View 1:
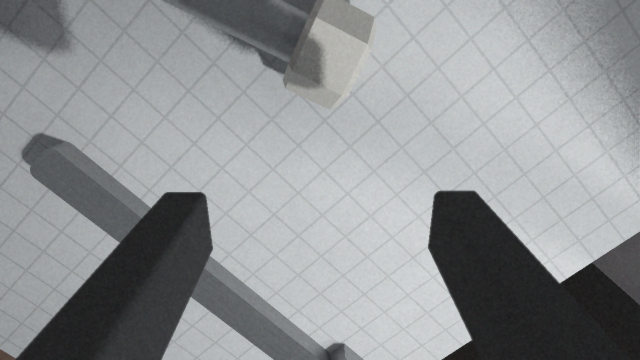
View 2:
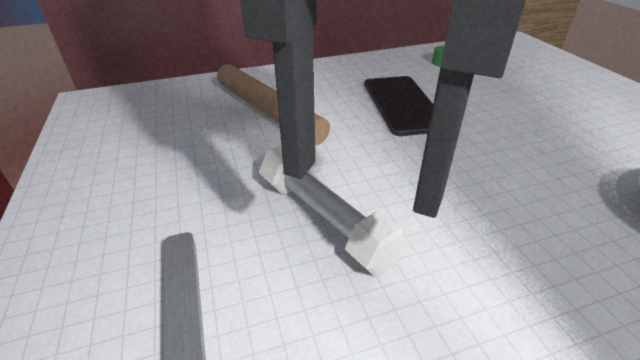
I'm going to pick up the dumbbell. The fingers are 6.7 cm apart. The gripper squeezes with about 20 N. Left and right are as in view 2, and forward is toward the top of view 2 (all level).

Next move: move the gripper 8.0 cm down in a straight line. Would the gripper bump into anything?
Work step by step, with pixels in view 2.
Path of the gripper's tip: (360, 185) to (353, 270)
Height above the table: 11.3 cm to 3.3 cm
Nothing is in the way.
Answer: No.
